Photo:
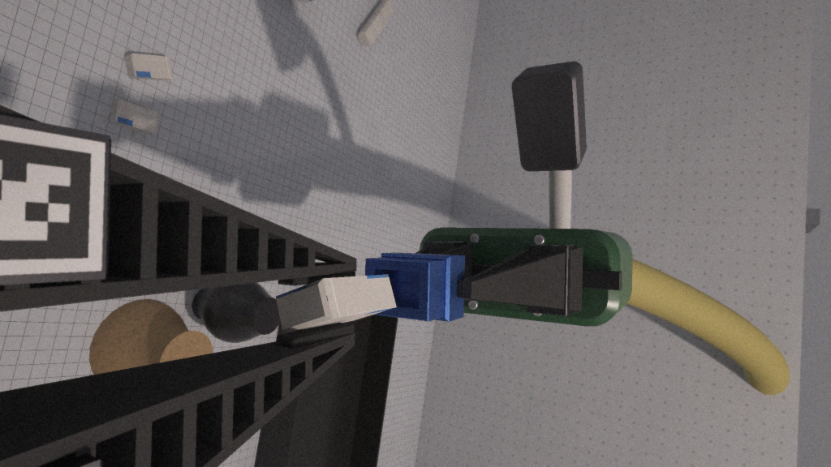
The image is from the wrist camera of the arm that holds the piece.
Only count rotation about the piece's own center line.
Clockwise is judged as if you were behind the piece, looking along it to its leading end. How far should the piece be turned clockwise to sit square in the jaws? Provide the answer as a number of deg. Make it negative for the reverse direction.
20
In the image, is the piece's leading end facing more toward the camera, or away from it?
Away
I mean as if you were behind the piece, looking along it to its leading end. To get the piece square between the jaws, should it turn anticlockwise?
No
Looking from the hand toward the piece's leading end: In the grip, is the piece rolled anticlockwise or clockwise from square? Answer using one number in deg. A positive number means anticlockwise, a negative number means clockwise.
20
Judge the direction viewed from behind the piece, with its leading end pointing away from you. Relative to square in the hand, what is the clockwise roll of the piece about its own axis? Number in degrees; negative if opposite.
-20
